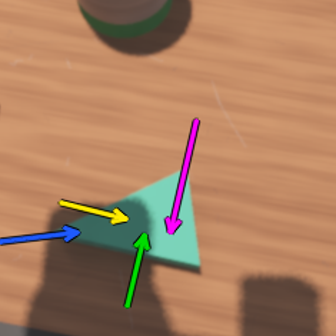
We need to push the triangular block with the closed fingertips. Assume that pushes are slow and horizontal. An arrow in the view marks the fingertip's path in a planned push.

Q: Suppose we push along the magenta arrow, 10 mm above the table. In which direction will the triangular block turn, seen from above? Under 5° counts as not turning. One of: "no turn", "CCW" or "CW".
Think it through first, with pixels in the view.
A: The push goes from (196, 120) to (170, 231).
In the view, it goes mostly down.
The center of mass is at (147, 224).
The push's line passes right of the center of mass.
Pushing down, right of the center of mass, turns it clockwise.
Answer: CW
